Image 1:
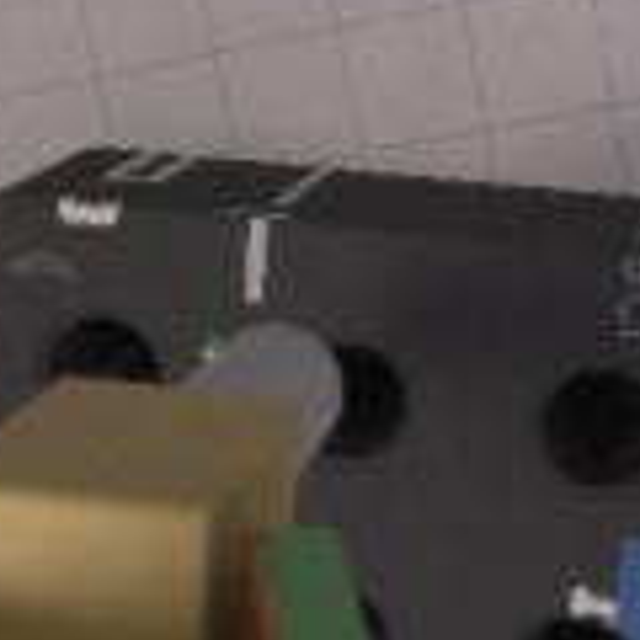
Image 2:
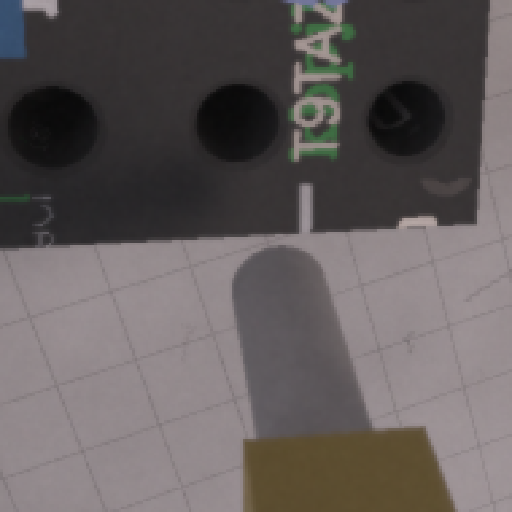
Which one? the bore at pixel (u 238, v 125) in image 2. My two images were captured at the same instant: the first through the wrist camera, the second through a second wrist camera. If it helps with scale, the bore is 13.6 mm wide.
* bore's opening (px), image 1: (345, 403)
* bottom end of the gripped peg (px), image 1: (275, 390)
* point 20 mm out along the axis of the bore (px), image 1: (311, 446)
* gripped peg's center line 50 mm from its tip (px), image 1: (180, 498)
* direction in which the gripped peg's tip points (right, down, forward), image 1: [0.17, -0.20, 0.96]
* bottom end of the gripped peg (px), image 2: (279, 288)
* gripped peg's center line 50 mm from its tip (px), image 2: (329, 494)
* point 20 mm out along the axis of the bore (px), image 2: (256, 163)
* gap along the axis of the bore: 42.4 mm
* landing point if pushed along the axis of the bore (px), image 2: (238, 189)
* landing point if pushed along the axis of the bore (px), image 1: (352, 307)

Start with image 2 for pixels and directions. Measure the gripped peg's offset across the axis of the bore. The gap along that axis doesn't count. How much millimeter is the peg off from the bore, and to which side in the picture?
4.1 mm to the left

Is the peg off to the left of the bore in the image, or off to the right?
It's off to the left.

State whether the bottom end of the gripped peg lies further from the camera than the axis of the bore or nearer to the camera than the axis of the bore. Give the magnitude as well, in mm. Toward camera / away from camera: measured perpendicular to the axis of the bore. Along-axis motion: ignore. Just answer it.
further, 10.3 mm

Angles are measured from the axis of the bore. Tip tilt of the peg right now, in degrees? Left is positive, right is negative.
-4°

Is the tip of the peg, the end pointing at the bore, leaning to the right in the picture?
Yes

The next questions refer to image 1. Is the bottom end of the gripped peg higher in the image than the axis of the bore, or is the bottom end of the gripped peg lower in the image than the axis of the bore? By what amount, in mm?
higher, 11.0 mm

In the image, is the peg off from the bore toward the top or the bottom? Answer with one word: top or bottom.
top
